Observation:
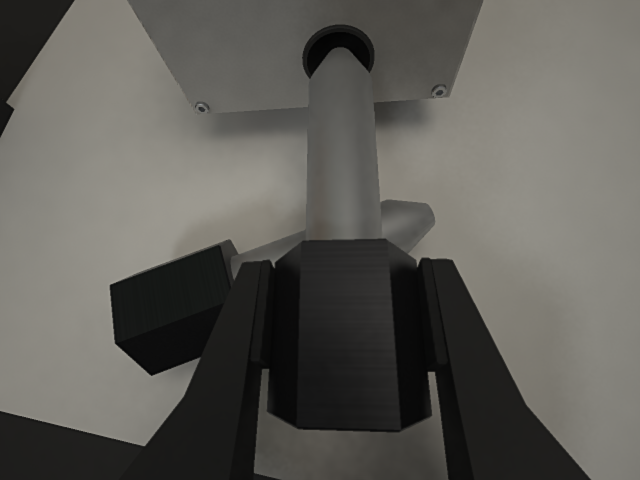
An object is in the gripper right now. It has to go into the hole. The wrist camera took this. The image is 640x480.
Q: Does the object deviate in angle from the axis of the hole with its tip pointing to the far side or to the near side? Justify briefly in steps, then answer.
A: If it were straight, the object would be seen about 39° from end-on
It's seen about 41° from end-on
Its rear end leans 41 - 39 = 2° to the far side, so its tip points to the near side
Final answer: Near side
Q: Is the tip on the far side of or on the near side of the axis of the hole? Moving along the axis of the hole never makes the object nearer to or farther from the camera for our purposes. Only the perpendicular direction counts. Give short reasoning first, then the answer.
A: Tip at (339, 58), hole at (338, 62)
Gap along the axis ≈ 4.3 mm
Pushed straight in, it lands at (339, 49)
Its miss has a component of 12.6 px to the near side
Scale that way ≈ 2.68 px/mm
Offset = 12.6 / 2.68 = 4.7 mm
Final answer: Near side
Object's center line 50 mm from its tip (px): (342, 196)
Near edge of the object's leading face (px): (339, 47)
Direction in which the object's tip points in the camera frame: [0.01, -0.94, 0.34]
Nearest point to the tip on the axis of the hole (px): (338, 71)
